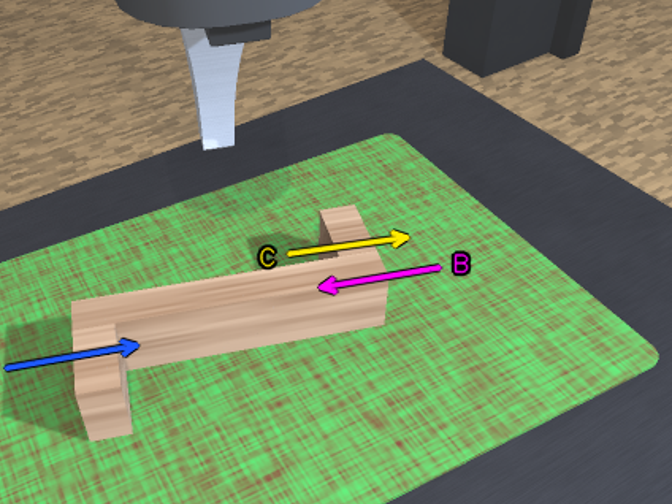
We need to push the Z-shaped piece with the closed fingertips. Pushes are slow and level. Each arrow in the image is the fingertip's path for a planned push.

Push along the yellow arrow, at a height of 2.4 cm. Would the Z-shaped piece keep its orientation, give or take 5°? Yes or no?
No
